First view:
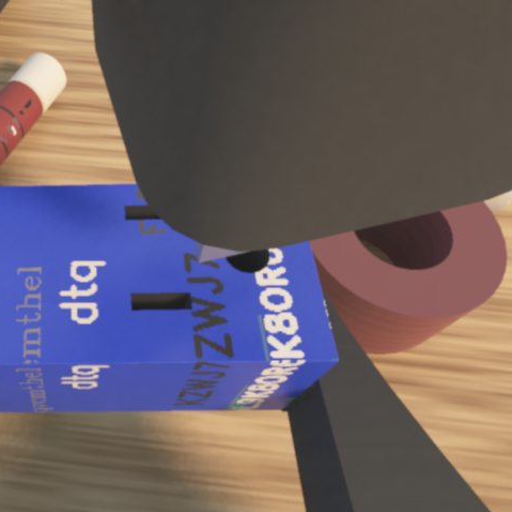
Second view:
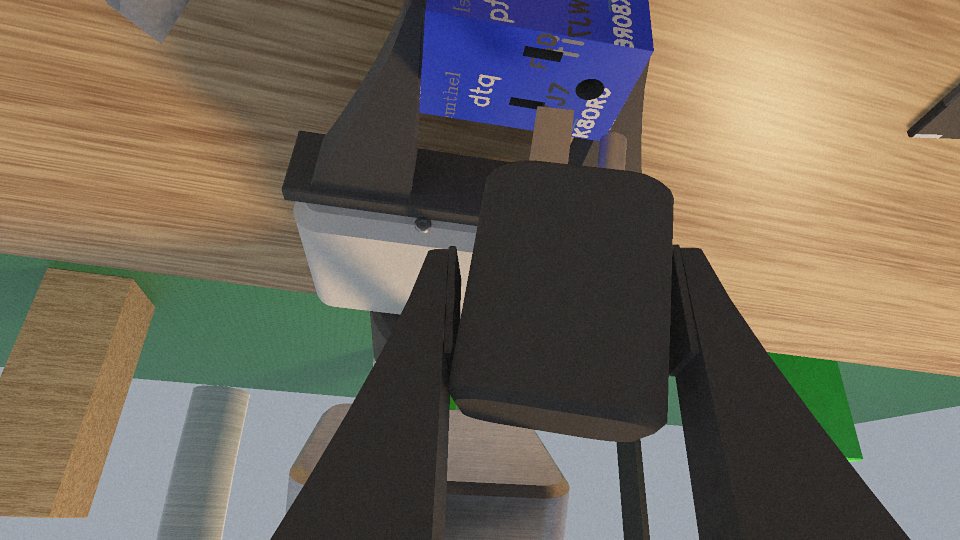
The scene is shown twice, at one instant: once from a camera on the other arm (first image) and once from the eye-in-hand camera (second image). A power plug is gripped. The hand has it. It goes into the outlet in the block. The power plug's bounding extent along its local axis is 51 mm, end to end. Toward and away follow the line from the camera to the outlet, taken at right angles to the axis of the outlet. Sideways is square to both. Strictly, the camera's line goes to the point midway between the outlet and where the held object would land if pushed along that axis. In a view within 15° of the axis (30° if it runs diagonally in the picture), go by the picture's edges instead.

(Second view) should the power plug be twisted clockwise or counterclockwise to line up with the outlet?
clockwise
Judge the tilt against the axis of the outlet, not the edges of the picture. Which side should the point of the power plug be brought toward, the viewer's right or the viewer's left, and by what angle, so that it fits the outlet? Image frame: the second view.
The viewer's left, 6°
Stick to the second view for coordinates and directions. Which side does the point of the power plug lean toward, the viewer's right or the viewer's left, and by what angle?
The viewer's right, 6°
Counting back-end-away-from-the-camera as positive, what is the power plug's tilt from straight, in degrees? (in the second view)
3 degrees
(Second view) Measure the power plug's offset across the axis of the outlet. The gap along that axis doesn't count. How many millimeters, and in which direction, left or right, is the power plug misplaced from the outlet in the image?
3.7 mm, right
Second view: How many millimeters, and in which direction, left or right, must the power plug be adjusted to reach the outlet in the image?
3.7 mm, left
